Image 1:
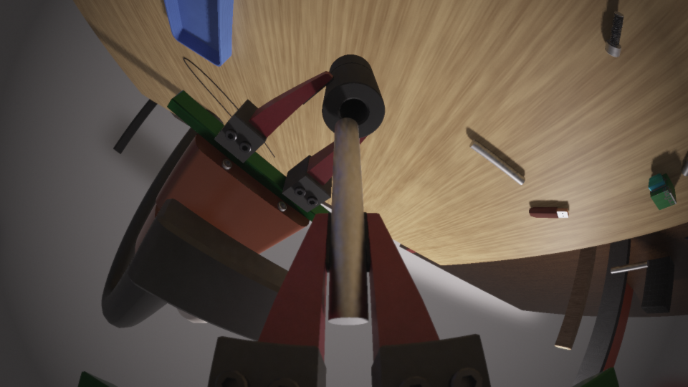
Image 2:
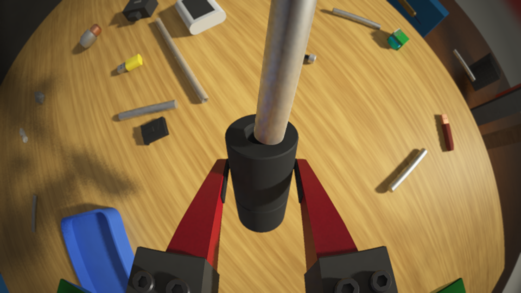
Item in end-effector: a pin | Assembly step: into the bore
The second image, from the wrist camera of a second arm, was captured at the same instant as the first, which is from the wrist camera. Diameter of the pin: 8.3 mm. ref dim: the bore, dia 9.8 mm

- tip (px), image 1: [346, 127]
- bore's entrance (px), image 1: [353, 112]
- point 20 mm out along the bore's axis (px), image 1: [355, 140]
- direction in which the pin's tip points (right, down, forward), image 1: [0.00, -0.77, 0.64]
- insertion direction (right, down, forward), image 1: [0.00, -0.67, 0.74]
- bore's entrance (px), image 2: [261, 132]
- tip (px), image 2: [268, 133]
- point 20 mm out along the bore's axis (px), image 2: [262, 68]
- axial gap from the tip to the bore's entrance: 3.2 mm
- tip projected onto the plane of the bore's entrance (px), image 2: [268, 142]
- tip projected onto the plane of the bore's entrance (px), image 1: [346, 123]
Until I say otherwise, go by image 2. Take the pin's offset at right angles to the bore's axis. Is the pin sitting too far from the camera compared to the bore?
No
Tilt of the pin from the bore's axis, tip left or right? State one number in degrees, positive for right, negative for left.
-6.6
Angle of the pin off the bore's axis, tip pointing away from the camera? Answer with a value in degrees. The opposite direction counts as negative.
5.2
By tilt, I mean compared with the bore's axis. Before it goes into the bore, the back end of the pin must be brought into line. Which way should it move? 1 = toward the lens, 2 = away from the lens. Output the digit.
2
